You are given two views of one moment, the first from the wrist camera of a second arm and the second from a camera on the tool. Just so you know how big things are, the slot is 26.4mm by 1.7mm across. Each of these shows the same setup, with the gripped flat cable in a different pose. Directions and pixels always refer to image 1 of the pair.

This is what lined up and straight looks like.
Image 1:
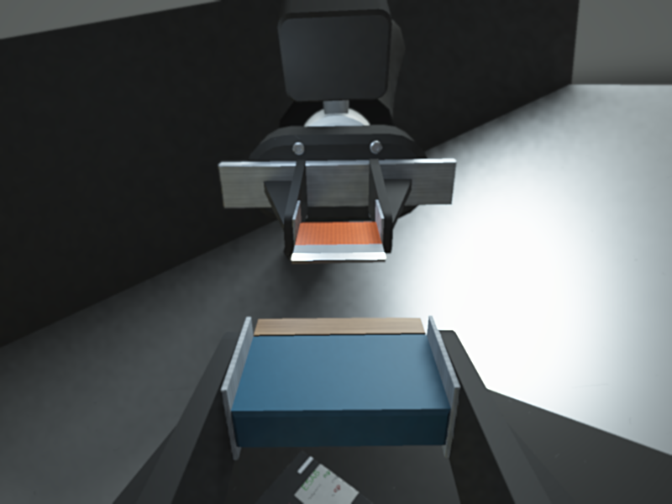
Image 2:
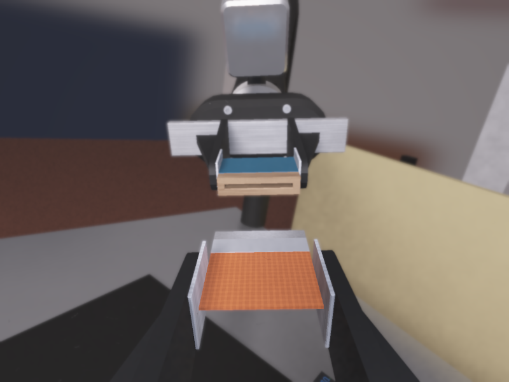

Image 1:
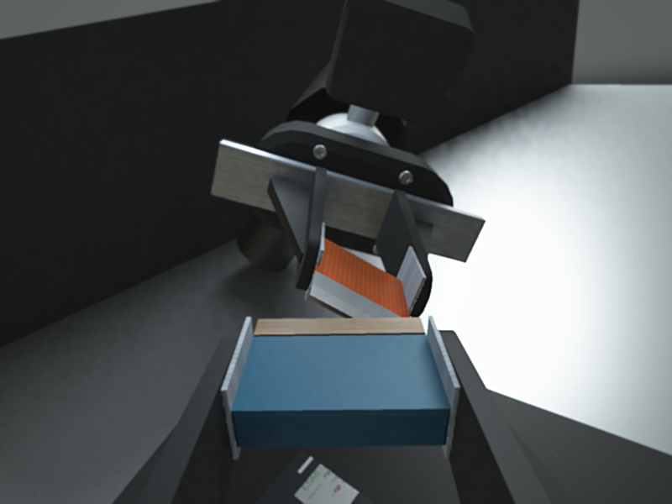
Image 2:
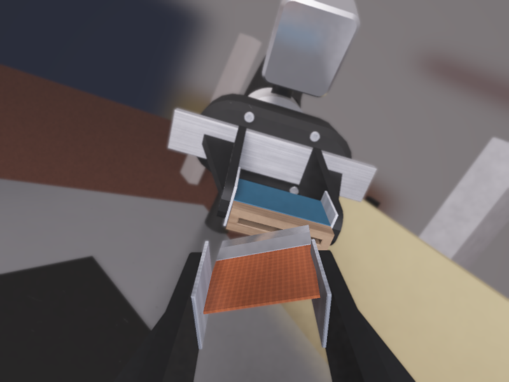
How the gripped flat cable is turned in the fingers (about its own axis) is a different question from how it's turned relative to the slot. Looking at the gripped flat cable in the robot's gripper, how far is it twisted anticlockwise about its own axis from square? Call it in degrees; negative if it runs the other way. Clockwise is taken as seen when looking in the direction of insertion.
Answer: 13

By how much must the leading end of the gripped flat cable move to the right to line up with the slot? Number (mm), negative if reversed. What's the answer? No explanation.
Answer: -4.8

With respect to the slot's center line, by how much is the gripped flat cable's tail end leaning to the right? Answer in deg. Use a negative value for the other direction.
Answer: 4

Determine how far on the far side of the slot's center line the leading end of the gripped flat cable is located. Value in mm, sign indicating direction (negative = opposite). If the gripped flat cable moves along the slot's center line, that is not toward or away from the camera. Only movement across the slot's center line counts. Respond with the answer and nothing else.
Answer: 0.5

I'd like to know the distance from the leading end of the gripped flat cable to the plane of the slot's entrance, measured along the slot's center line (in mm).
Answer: 3.3

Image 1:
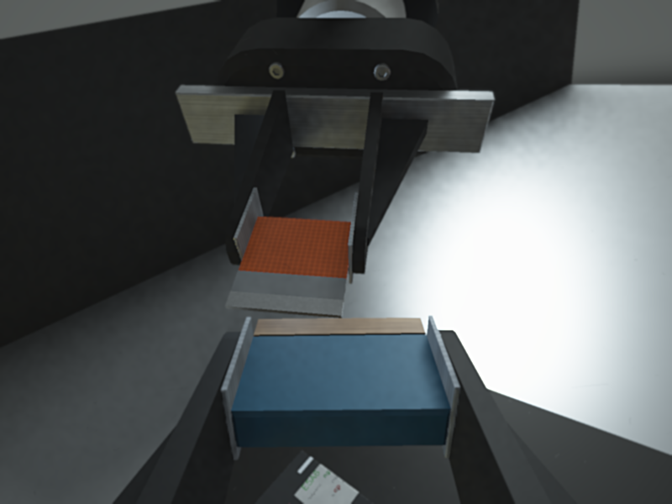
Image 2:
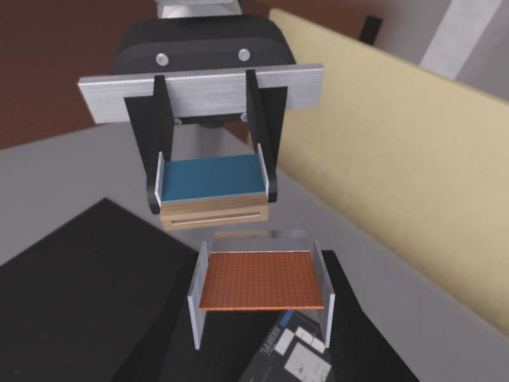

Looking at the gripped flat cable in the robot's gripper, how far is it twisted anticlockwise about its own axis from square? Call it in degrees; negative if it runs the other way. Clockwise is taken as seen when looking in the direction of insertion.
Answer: 0

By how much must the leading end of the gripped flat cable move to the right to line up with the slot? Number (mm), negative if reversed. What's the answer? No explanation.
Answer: 12.3

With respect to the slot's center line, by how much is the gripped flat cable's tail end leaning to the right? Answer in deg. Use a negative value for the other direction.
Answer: 4

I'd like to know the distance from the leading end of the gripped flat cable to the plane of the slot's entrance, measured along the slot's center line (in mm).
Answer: 7.2
